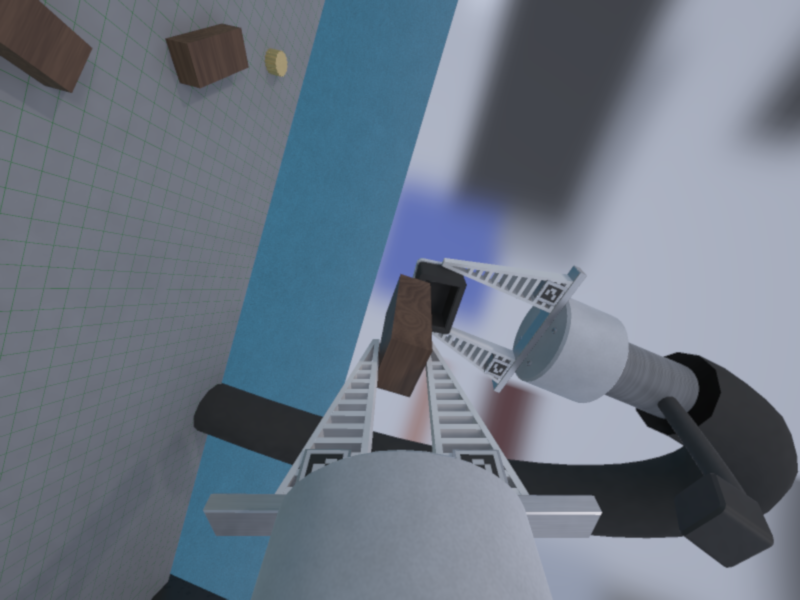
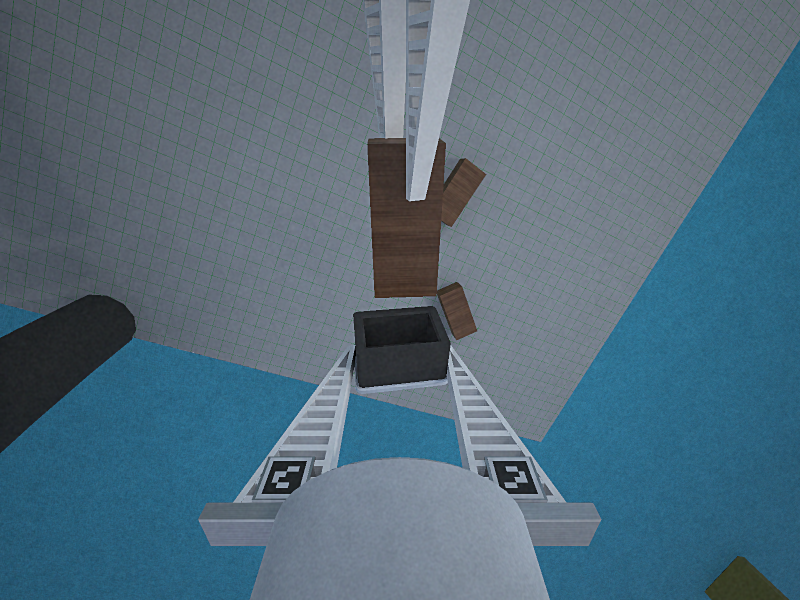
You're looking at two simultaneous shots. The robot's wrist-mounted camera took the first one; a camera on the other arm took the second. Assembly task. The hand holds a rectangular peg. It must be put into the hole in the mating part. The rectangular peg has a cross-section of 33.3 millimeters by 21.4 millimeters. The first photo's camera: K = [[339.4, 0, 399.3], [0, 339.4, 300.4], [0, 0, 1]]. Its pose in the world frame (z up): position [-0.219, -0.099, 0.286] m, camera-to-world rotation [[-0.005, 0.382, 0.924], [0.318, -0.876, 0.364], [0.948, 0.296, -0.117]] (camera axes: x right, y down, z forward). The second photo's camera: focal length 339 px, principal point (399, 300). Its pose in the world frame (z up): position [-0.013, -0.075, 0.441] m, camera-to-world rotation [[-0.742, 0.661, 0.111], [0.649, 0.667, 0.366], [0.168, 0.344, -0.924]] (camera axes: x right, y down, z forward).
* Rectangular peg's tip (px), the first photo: (407, 298)
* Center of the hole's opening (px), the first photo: (435, 305)
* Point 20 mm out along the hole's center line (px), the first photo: (438, 320)
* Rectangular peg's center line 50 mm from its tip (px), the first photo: (403, 340)
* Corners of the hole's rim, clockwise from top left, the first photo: (426, 280), (458, 287), (444, 328), (413, 322)
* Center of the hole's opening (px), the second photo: (399, 328)
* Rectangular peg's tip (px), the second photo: (404, 287)
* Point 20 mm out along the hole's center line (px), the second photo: (400, 296)
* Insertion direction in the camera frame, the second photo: [-0.02, 0.83, 0.56]
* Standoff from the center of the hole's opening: 10 mm
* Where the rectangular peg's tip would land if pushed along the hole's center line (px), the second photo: (404, 302)
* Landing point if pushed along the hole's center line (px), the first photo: (407, 292)
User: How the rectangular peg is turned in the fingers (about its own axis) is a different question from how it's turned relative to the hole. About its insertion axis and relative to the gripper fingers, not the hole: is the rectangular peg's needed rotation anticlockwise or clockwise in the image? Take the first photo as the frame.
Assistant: anticlockwise
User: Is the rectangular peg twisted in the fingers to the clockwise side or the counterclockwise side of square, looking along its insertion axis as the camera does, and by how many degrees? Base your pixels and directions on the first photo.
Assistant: the clockwise side, 19 degrees
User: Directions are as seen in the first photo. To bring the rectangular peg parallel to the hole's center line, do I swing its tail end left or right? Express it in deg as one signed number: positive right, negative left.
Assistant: 3
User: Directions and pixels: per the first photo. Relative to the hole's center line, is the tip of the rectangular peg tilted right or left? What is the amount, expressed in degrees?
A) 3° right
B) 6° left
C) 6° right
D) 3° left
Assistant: A
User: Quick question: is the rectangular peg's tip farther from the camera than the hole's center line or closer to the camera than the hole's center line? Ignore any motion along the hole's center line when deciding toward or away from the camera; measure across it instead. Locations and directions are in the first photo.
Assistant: Closer
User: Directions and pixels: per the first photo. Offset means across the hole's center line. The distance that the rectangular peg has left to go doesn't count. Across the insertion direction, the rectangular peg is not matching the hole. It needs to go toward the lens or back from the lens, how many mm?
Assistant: Back from the lens, 14 mm.
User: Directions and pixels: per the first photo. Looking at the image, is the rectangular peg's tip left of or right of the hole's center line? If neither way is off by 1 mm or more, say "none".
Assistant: Left
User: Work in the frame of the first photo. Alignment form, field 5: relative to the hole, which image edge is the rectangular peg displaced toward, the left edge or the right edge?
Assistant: Left edge
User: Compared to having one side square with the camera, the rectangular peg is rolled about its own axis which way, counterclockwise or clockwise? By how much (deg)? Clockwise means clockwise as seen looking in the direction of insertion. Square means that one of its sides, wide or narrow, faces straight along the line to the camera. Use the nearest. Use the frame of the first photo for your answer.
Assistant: Clockwise, 15°
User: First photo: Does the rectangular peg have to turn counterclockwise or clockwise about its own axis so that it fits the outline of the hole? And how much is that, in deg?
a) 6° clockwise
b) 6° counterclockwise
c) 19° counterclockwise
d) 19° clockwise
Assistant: b
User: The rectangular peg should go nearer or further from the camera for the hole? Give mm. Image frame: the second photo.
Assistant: Nearer, 24 mm.
